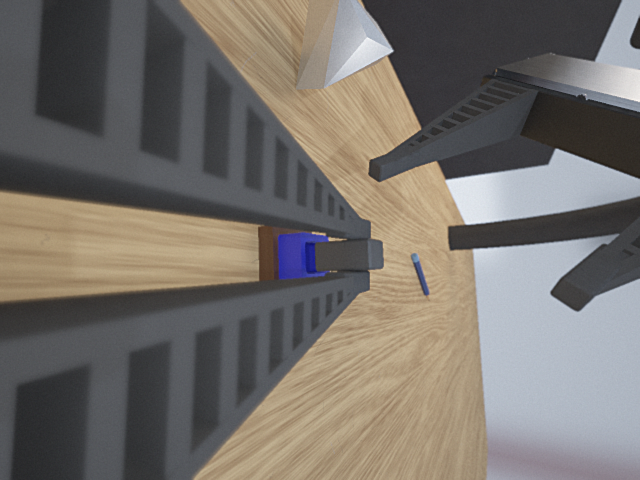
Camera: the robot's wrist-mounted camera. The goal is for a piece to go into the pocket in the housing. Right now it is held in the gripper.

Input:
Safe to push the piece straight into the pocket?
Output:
Yes. It's lined up and straight, so push it straight in.

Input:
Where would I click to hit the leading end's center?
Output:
(323, 256)

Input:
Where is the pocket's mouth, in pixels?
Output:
(316, 257)

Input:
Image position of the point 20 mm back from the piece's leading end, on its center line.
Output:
(374, 254)

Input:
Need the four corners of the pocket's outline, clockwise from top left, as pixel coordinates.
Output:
(305, 241), (325, 243), (326, 271), (306, 272)

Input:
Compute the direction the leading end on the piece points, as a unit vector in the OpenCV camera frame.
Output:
[-0.88, 0.07, 0.48]

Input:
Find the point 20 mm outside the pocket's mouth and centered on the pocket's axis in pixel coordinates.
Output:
(365, 254)

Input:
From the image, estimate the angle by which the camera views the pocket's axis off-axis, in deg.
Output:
61 deg

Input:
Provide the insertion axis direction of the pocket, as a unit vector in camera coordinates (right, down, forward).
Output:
[-0.88, 0.07, 0.48]

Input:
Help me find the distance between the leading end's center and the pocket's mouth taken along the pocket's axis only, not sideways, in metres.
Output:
0.0032 m

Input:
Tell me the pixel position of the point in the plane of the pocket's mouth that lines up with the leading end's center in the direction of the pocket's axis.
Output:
(316, 257)

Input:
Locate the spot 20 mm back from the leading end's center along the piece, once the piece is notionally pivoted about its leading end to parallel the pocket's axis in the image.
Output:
(374, 254)

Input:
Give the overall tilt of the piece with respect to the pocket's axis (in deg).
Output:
0 deg
